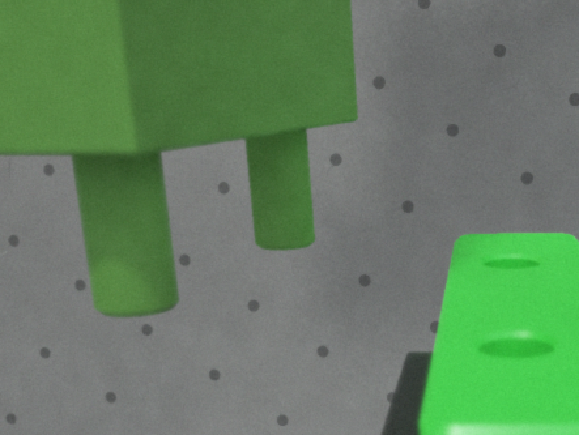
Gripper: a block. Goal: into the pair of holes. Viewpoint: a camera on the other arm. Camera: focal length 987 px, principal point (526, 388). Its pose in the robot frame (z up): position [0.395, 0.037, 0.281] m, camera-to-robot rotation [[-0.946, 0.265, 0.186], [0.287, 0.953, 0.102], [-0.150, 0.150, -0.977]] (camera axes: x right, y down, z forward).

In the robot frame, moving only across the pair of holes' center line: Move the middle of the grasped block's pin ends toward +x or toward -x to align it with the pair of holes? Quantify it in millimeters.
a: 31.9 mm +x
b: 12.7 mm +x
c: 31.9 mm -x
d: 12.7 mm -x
c
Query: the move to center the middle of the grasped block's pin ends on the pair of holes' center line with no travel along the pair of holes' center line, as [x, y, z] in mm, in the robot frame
[-31.9, 8.6, -9.6]
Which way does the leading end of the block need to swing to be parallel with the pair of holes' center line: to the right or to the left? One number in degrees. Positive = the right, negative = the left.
0
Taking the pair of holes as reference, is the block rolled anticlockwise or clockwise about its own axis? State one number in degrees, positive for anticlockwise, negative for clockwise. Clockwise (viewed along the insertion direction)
-11
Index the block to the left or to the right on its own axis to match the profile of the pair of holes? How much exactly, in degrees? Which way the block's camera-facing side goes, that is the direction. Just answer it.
11° right
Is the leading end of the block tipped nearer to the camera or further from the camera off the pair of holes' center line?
nearer
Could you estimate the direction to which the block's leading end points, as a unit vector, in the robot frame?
[0.30, 0.94, -0.16]
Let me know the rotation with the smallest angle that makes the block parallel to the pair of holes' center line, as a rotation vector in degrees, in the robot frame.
[-3, 1, -1]
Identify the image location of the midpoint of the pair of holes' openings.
(513, 296)
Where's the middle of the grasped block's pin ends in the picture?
(223, 272)
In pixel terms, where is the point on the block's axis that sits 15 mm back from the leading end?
(208, 141)
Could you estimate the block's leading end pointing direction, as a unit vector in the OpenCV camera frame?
[0.01, 0.95, 0.31]
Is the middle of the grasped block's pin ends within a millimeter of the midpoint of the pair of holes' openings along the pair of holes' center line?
no
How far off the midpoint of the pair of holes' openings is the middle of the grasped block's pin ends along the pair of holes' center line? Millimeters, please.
4.3 mm
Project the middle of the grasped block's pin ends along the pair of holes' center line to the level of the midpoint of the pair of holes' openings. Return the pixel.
(227, 307)
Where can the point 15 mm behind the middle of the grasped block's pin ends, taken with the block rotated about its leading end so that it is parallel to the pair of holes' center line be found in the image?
(208, 142)
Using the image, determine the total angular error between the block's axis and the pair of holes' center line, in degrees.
3
